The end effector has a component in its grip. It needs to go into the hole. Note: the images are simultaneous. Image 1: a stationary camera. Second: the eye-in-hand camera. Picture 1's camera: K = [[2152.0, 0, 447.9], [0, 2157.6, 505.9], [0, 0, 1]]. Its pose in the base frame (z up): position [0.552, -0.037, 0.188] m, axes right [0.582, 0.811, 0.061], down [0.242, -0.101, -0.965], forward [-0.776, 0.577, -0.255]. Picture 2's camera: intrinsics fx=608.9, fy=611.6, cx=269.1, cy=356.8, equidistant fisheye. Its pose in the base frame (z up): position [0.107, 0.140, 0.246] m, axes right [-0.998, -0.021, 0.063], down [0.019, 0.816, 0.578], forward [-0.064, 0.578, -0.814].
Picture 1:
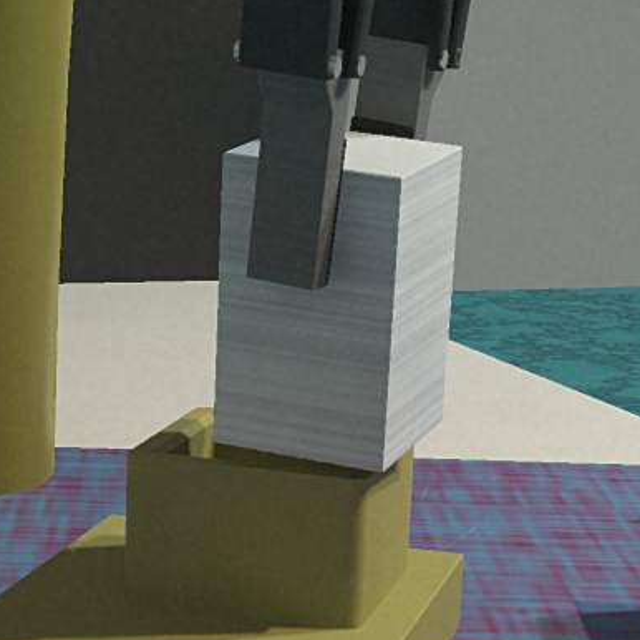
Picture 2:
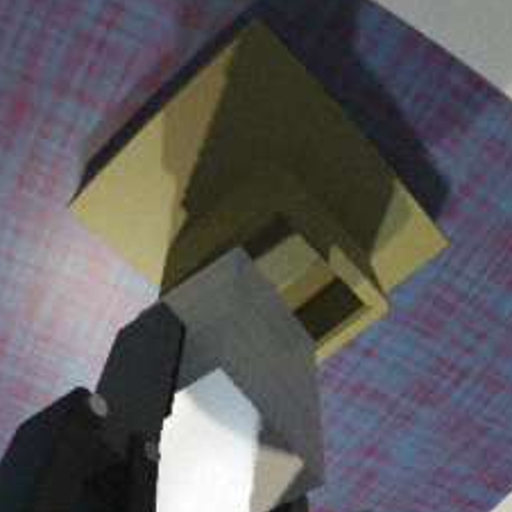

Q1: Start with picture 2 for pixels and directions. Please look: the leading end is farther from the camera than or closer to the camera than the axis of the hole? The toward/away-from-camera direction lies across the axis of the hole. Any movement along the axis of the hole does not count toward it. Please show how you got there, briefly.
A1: Picture 2: leading end at [226, 326], hole at [275, 305]
Picture 1: leading end at [330, 432], hole at [276, 440]
Let g be the gap along the axis, d the offset away from picture 2's camera, and s the offset to the right in picture 2
s ≈ -17.6 mm
In picture 2 it looks 5.0 mm out along the axis: 0.51 g + 0.86 d + 0.07 s = 5.0
In picture 1 it looks 2.7 mm out along the axis: 0.97 g + 0.13 d + 0.19 s = 2.7
Solving: g = 5.7 mm, d = 3.9 mm
Answer: Farther
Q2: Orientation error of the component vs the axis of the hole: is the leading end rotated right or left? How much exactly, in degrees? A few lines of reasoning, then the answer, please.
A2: Leading end at [226, 326]
50 mm back along its center line: [212, 414]
If it were straight, that would be at [227, 421]
The difference has a component of 14.3 px left
At about 3.51 px/mm, that's 14.3 / 3.51 = 4.1 mm
Its rear end leans asin(4.1 / 50) = 5° that way, so its leading end points right
Answer: 5 degrees right
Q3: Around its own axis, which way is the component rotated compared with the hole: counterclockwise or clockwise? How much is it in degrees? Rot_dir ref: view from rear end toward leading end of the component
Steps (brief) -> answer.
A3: Across its leading end, its midline runs from [187, 279] to [263, 370]
Matched to the hole, that would run from [181, 283] to [269, 366]
So it's rolled about 7° clockwise
Answer: 7 degrees clockwise
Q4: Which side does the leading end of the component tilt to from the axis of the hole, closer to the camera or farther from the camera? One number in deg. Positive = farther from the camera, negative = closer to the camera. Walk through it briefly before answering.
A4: If it were straight, the component would be seen about 32° from end-on
It's seen about 30° from end-on
Its rear end leans 32 - 30 = 2° closer to the camera, so its leading end points farther from the camera
Answer: 2
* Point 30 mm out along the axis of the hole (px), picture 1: [281, 325]
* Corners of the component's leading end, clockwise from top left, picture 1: [212, 442], [282, 394], [441, 422], [382, 473]
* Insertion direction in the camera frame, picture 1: [-0.06, 0.97, 0.26]
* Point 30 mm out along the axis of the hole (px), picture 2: [281, 353]
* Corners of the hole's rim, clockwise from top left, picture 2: [180, 304], [280, 217], [366, 307], [269, 380]
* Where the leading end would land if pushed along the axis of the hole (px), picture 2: [226, 318]
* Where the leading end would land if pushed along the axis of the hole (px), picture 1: [329, 453]
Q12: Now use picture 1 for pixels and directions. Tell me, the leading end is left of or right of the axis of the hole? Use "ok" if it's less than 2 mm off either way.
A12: Right
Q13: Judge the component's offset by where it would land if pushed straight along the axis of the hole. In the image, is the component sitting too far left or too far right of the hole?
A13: Right
